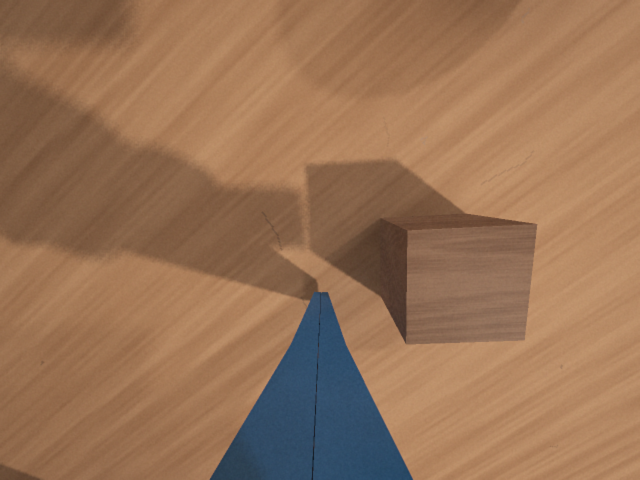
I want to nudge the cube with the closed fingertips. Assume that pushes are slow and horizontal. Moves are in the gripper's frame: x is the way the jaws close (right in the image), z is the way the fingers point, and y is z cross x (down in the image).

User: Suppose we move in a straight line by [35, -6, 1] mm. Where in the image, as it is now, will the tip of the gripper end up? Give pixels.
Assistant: [400, 288]

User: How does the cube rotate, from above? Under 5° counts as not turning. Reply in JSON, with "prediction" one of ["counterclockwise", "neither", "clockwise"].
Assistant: {"prediction": "counterclockwise"}
